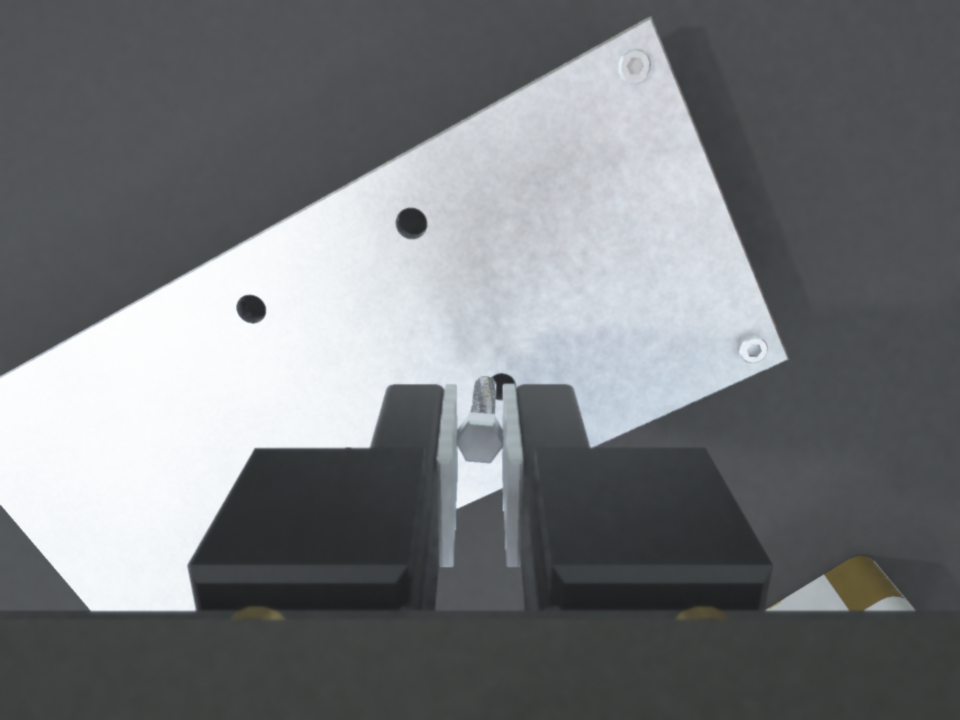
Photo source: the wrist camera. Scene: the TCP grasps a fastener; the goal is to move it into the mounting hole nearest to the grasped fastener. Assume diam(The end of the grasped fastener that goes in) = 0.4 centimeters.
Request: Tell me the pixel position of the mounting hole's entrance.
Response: x=501, y=386

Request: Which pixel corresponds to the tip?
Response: x=485, y=385

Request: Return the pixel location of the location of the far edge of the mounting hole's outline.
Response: x=501, y=400

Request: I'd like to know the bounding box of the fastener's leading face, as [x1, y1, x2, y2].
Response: [474, 375, 496, 396]

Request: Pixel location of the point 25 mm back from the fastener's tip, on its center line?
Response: x=480, y=436

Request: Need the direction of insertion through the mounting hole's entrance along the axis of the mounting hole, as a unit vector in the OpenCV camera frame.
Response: [0.01, -0.34, 0.94]

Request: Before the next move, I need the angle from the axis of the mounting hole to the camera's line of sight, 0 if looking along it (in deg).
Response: 22.0 deg

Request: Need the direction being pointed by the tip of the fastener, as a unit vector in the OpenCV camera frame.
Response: [0.04, -0.26, 0.97]

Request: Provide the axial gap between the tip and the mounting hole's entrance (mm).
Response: 7 mm

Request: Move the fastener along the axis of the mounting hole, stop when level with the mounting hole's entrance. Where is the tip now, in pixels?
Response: x=485, y=371

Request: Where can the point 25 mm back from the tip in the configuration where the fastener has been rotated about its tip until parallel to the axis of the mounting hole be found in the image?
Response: x=484, y=450

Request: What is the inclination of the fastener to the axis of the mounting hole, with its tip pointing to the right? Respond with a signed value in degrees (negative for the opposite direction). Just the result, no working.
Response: 1.2

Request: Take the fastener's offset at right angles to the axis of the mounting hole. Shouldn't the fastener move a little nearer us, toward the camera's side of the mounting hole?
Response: No

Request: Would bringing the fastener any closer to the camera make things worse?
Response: Yes

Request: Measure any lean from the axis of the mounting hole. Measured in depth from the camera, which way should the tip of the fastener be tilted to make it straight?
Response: Toward the camera
